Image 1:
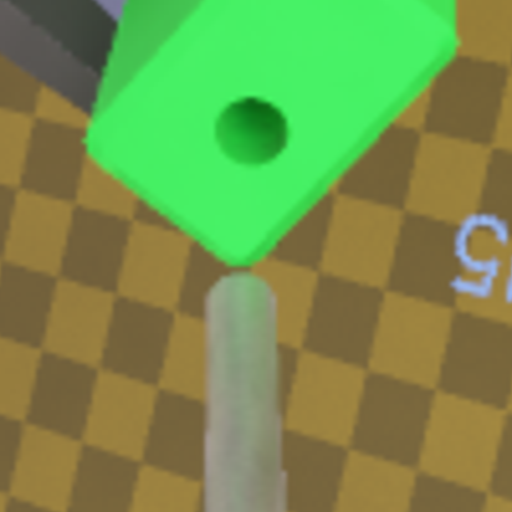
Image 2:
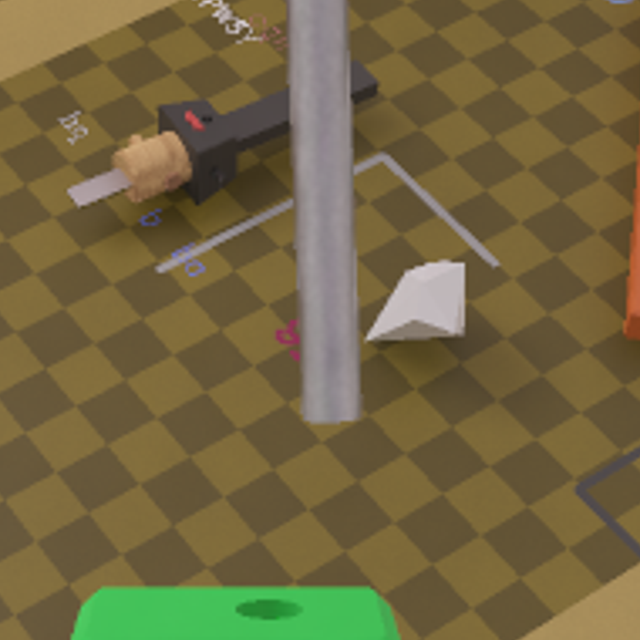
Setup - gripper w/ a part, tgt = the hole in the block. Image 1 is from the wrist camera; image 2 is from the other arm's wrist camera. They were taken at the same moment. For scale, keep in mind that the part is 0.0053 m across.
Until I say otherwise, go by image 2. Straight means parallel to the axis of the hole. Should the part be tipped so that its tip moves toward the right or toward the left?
Its tip should move toward the left.

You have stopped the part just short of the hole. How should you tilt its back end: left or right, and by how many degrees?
Right, 3°

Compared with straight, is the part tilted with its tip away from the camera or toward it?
It's tilted with its tip toward the camera.

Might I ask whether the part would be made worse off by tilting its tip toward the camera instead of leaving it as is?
Yes

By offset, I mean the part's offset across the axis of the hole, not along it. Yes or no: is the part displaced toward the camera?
No

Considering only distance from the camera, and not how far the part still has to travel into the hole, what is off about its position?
It is too far from the camera

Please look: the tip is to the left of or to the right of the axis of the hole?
right
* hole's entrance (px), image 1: (251, 132)
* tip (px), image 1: (241, 303)
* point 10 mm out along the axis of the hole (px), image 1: (244, 182)
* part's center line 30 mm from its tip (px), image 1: (244, 505)
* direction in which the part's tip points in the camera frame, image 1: [0.01, -0.40, 0.92]
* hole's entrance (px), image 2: (269, 609)
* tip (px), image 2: (332, 418)
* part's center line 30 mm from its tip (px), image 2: (319, 71)
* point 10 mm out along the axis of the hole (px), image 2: (269, 499)
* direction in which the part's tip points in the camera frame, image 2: [0.05, 0.98, 0.19]
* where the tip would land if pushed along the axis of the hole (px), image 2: (329, 594)
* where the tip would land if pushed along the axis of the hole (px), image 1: (253, 214)

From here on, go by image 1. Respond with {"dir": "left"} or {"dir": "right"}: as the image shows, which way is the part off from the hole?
{"dir": "right"}

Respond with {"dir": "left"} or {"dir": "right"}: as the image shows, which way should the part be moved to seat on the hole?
{"dir": "left"}
